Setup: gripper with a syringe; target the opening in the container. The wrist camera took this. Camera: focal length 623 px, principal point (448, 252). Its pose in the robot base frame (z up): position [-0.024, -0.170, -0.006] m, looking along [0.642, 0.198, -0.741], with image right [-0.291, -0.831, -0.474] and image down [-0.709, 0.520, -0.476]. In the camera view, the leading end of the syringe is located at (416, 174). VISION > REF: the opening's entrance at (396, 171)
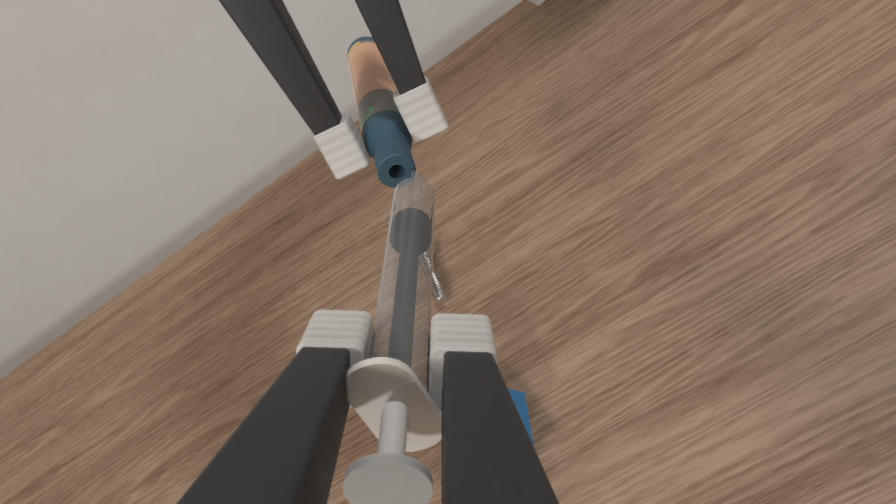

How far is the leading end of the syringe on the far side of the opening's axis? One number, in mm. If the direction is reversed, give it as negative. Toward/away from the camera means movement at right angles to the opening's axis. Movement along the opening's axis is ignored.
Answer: 1
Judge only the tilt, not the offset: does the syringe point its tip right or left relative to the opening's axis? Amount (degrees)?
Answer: 10 deg right
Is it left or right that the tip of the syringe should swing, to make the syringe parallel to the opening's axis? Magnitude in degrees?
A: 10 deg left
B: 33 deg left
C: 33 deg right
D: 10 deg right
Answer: A
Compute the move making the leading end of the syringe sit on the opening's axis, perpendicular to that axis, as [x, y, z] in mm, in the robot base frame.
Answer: [0.6, 4.2, 2.9]
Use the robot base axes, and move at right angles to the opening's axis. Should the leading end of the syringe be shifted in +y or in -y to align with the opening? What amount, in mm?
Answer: 4 mm +y
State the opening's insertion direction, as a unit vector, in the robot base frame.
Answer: [0.98, 0.00, -0.19]
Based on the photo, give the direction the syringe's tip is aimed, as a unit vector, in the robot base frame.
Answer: [0.93, -0.13, -0.34]
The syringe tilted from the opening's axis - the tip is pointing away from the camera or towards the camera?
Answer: away
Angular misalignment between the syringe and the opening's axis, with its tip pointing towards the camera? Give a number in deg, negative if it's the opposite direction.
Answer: -6
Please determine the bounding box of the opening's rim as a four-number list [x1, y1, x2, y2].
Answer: [388, 164, 404, 178]
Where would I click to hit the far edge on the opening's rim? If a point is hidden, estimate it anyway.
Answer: (398, 178)
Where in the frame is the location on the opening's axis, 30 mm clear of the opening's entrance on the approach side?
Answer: (413, 234)
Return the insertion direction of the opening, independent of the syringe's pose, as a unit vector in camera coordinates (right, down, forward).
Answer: [-0.19, -0.60, 0.77]
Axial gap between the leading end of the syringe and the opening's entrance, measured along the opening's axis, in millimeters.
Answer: 2 mm
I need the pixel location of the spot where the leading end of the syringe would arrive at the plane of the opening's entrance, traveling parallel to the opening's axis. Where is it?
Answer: (415, 171)
